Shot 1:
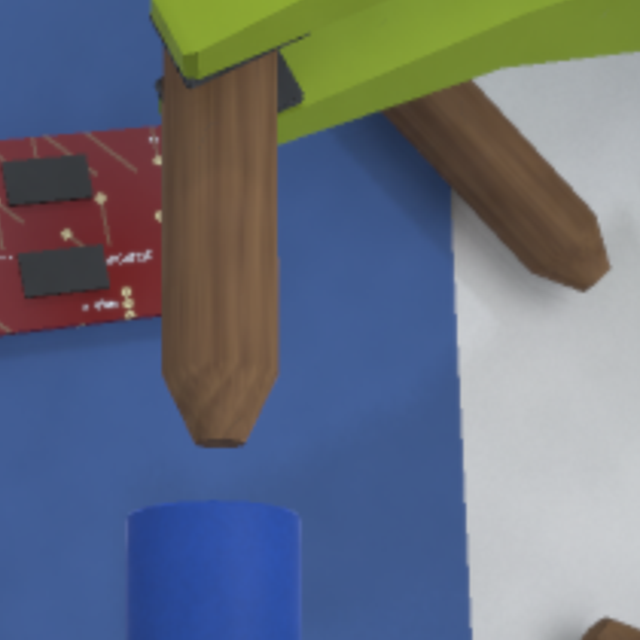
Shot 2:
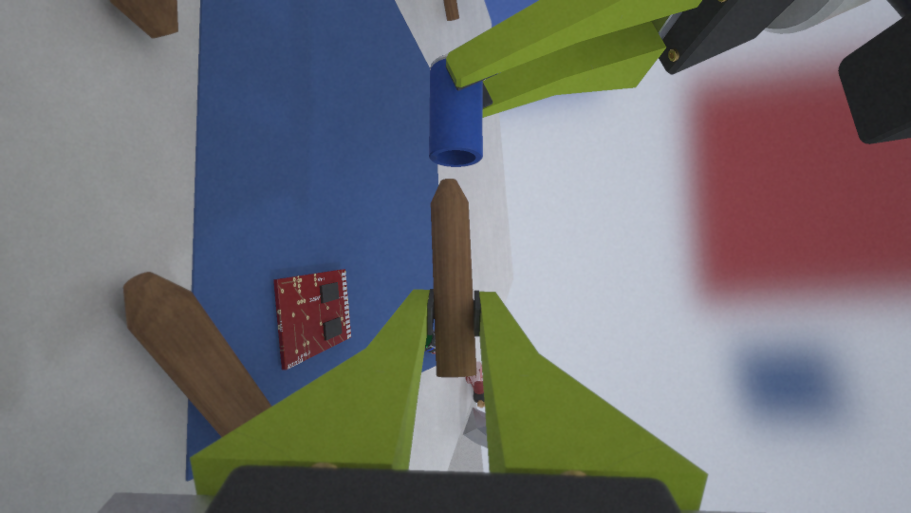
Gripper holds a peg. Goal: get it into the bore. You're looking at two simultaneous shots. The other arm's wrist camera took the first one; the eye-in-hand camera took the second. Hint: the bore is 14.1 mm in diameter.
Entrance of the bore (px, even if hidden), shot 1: (213,516)
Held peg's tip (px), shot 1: (219,443)
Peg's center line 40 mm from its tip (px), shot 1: (219,101)
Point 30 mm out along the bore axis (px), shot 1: (213,254)
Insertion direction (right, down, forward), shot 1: [0.00, 0.99, -0.16]
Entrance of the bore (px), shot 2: (455,157)
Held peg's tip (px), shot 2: (448,181)
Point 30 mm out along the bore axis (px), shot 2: (455,241)
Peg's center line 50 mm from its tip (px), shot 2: (454,326)
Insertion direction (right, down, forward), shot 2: [0.00, -0.99, 0.16]
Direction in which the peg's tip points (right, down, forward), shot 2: [-0.04, -0.99, 0.16]
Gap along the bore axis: 8.8 mm
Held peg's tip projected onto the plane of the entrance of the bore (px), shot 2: (448,157)
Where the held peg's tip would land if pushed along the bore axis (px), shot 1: (220,520)
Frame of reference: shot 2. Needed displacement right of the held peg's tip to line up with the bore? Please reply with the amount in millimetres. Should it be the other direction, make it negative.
2.5
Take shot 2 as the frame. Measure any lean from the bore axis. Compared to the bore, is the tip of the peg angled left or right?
Left.
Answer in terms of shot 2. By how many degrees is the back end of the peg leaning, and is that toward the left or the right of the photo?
3°, toward the right.
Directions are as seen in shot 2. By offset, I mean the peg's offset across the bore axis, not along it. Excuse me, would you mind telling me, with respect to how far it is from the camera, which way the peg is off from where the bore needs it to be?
Too near the camera
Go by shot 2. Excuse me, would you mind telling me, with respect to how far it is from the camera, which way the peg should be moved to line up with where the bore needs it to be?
Farther from the camera
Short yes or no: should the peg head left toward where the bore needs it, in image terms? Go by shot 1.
Yes
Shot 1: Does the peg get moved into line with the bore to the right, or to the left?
left
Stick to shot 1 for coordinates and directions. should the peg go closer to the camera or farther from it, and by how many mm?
closer to the camera, 2.5 mm
